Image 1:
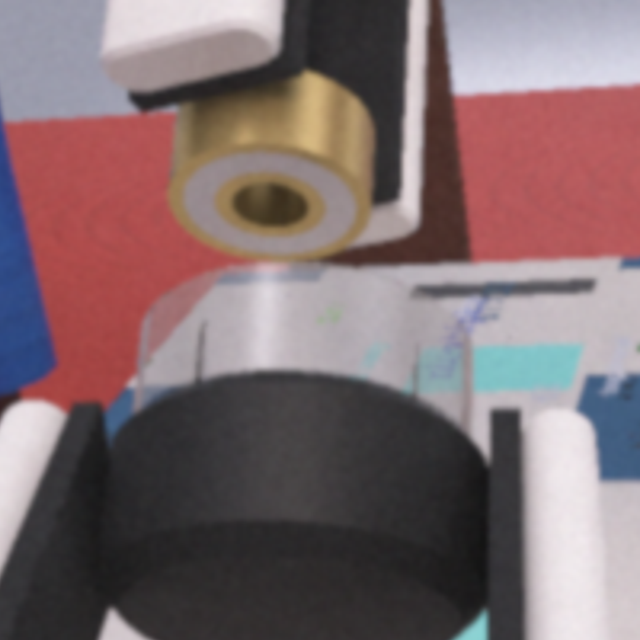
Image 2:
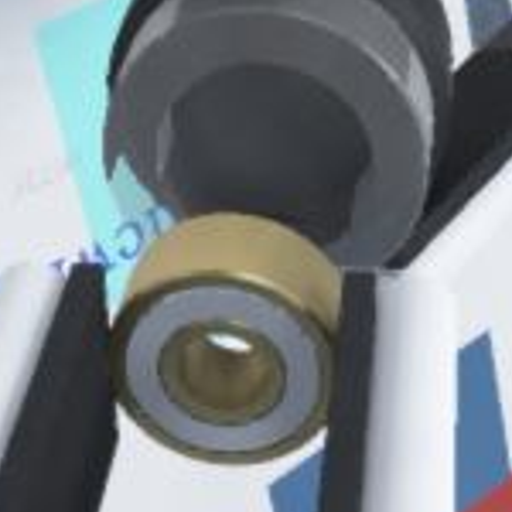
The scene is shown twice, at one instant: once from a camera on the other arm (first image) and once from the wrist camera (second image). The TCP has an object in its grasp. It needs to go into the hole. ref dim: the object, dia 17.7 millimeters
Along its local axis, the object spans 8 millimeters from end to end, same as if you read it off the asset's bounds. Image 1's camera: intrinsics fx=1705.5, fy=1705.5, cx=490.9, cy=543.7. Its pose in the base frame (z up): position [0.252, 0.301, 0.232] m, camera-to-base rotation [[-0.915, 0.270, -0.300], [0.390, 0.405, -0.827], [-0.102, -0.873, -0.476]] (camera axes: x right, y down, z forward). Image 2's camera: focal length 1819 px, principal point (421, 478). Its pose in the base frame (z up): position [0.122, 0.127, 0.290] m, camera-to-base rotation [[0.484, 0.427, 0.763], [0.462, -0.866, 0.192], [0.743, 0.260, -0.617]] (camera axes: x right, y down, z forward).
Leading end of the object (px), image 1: (270, 205)
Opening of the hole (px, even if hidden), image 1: (309, 347)
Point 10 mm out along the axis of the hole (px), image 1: (315, 243)
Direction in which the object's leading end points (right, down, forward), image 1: [-0.01, 0.91, -0.41]
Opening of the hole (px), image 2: (264, 165)
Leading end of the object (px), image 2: (238, 313)
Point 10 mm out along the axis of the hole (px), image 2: (251, 223)
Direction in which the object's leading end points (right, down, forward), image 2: [0.06, -0.61, 0.79]
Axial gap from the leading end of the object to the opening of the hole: 15 mm
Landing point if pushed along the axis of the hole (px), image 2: (259, 218)
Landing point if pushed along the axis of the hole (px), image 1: (258, 360)

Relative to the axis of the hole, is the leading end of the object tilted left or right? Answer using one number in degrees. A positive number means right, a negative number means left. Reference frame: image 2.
1.1

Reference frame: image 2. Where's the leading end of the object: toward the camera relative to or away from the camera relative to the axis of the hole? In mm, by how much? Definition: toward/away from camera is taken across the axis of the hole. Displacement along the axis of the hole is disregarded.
Away, 5 mm

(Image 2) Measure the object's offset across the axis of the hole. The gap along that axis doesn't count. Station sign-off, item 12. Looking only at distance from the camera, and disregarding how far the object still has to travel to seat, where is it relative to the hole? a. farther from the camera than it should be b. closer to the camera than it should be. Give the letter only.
a

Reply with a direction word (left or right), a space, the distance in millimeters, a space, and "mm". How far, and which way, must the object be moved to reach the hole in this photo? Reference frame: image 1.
right 4 mm
